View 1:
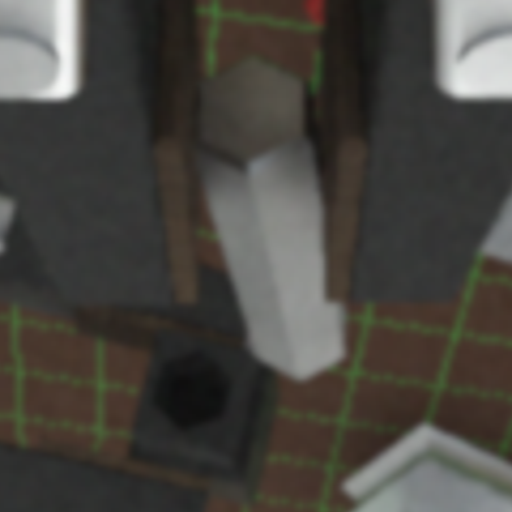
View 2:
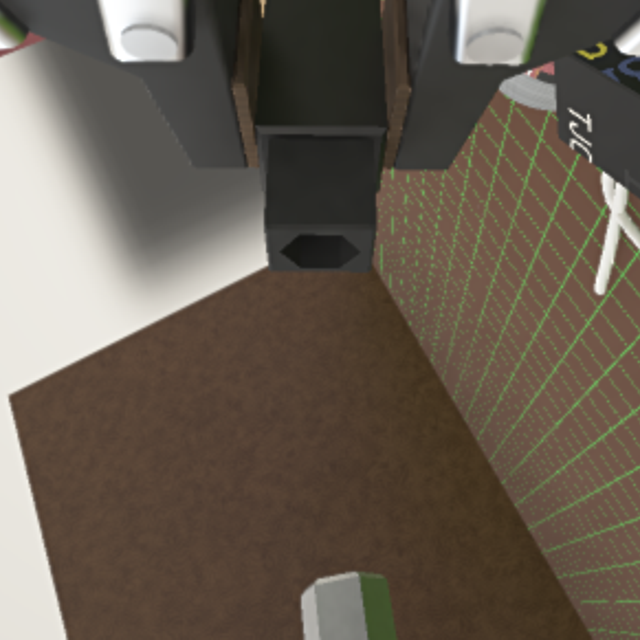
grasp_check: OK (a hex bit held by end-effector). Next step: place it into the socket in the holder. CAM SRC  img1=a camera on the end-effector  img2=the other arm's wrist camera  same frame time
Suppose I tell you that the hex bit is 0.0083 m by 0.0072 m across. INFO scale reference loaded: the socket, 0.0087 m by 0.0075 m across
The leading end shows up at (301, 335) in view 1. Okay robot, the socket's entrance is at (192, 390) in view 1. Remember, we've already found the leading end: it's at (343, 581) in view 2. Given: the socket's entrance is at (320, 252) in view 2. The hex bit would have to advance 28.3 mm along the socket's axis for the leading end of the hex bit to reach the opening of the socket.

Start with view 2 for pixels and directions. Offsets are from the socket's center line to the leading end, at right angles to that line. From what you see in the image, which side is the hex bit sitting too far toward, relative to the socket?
The right

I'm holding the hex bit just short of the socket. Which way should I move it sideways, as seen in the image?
Left.

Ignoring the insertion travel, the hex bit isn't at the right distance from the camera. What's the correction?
Bring it closer to the camera.

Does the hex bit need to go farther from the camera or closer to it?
Closer to the camera, by 11 mm.

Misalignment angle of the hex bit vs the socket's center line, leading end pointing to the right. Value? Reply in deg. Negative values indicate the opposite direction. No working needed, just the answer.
-8

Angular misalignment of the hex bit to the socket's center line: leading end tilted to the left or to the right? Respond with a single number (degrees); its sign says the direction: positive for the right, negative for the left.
-8

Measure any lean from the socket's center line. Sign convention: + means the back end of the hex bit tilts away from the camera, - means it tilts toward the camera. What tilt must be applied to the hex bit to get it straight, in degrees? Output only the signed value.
+6

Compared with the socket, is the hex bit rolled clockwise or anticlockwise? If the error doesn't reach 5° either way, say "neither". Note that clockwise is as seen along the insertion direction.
Anticlockwise
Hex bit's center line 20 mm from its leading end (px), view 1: (279, 238)
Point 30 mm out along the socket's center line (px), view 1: (161, 330)
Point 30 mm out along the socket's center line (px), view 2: (317, 591)
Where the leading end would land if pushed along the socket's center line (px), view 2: (340, 296)
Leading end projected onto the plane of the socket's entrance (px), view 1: (304, 391)

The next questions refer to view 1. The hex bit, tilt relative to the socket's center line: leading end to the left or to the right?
Right

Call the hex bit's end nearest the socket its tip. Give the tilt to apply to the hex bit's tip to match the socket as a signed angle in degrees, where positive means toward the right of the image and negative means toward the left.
-4°
